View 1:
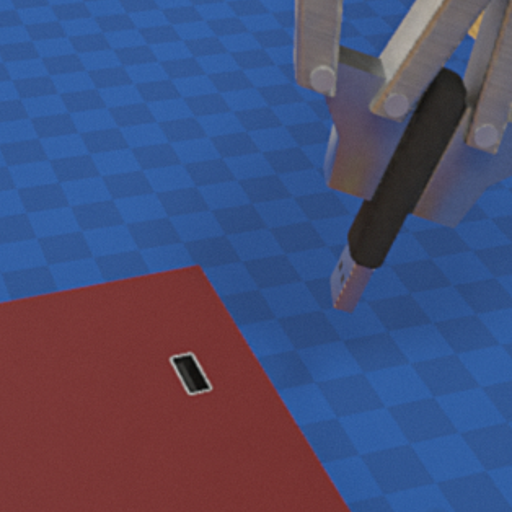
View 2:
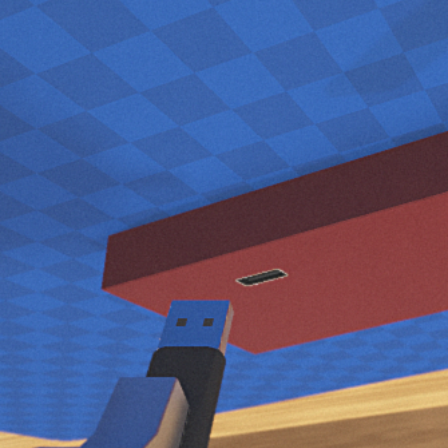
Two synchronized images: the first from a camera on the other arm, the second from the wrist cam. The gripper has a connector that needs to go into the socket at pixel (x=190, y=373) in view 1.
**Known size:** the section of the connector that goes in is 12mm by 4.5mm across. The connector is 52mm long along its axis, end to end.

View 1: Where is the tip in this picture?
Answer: [340, 296]

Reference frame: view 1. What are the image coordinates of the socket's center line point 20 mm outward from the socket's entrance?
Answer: [194, 303]

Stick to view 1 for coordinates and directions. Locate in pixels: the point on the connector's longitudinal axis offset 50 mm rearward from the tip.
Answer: [444, 90]

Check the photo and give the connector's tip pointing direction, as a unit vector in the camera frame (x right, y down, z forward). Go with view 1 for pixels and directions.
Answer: [-0.32, 0.75, 0.58]

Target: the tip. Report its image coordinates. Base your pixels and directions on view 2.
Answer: [203, 305]

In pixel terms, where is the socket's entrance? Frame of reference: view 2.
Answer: [261, 277]

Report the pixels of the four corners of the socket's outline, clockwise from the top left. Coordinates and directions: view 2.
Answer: [236, 279], [277, 268], [287, 275], [246, 285]

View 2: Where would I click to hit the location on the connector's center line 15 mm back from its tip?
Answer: [186, 369]

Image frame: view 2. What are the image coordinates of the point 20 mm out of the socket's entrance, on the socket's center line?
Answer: [261, 352]

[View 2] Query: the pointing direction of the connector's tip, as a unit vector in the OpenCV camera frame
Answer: [0.00, -0.69, 0.73]

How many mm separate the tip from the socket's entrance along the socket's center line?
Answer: 19.0 mm

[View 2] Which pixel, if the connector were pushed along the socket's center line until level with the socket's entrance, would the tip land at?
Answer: [207, 224]

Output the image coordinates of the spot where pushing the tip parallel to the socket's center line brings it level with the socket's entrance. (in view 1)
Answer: [330, 362]

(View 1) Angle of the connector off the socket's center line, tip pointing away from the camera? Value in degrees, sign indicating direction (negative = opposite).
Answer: -7

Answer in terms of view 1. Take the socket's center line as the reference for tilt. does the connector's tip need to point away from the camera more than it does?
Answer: yes

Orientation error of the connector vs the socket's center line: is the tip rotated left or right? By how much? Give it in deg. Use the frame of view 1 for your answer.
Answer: Left, 16°

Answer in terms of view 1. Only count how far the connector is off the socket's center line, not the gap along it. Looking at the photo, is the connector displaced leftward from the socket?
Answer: No

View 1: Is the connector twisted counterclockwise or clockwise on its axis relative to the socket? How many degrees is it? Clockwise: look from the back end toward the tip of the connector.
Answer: Clockwise, 23°

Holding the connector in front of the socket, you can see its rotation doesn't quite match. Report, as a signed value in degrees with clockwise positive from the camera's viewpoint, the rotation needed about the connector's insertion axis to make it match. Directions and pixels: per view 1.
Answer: -23 degrees

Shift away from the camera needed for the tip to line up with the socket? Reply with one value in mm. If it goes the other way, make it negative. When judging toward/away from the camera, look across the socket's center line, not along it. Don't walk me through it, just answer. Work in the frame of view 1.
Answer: -8.9

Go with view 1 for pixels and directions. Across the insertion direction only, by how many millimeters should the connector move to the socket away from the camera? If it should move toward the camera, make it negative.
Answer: -8.9 mm
